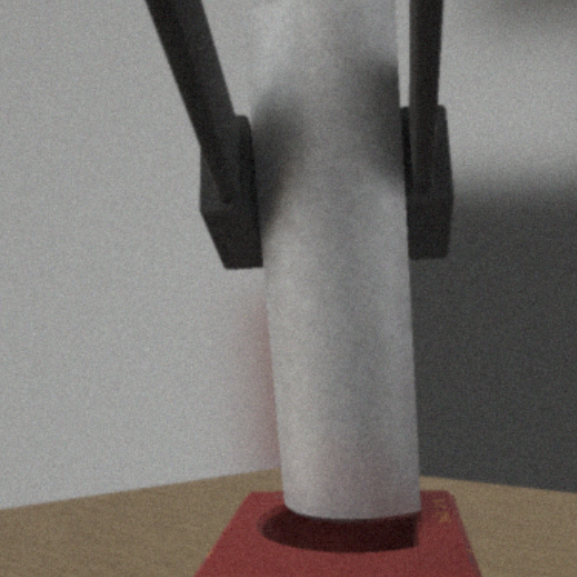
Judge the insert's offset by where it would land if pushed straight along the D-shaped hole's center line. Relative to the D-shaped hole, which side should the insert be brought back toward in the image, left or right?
Left
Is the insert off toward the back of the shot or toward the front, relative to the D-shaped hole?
Toward the back
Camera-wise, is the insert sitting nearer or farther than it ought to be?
farther
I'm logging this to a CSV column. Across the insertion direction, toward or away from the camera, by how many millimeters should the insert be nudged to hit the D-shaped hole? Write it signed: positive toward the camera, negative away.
11
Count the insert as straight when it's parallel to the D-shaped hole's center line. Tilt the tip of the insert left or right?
Left
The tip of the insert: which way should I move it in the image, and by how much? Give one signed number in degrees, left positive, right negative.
3°
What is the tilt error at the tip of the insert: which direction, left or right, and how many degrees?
Right, 3°
